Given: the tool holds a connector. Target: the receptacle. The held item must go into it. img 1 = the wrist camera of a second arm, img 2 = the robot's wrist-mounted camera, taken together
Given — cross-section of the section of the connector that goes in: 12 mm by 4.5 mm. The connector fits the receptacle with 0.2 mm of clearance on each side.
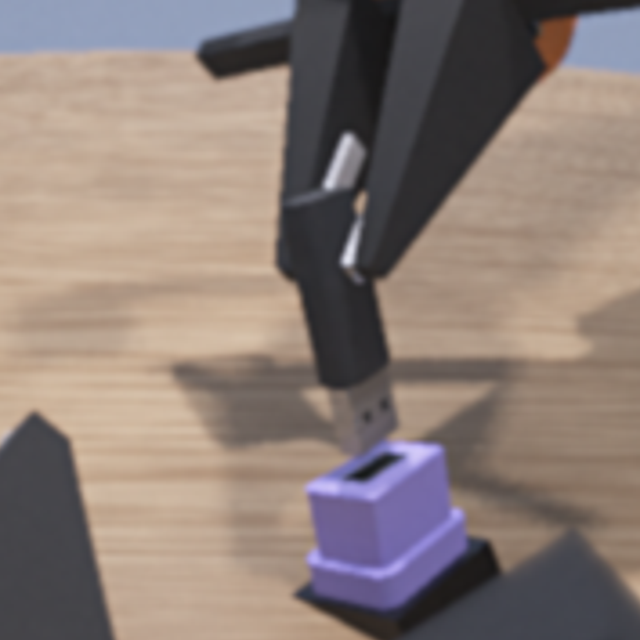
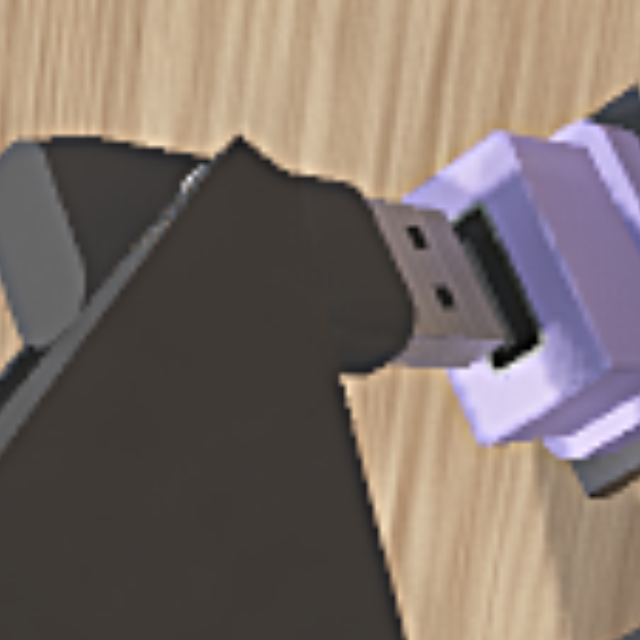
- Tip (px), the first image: (371, 441)
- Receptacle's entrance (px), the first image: (375, 467)
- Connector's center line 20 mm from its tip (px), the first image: (346, 328)
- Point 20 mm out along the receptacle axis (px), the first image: (356, 353)
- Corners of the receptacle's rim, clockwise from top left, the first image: (341, 480), (384, 451), (408, 454), (365, 483)
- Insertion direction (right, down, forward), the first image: [0.18, 0.93, 0.33]
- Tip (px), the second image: (455, 288)
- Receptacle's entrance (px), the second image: (488, 288)
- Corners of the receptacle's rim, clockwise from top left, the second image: (436, 236), (480, 205), (543, 343), (496, 372)
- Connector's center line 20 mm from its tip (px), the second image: (281, 270)
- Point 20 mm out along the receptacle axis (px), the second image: (324, 284)
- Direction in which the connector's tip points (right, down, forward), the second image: [0.49, 0.11, 0.87]
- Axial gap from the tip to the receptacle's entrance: 4.5 mm
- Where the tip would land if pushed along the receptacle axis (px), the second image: (488, 289)
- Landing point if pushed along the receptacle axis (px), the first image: (375, 466)

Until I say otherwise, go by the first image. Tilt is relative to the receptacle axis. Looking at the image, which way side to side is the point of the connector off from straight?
Right

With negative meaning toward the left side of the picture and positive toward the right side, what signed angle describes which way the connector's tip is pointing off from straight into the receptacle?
+3°

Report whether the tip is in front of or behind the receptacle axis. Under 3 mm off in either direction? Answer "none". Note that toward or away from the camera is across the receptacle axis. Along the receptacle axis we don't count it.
none
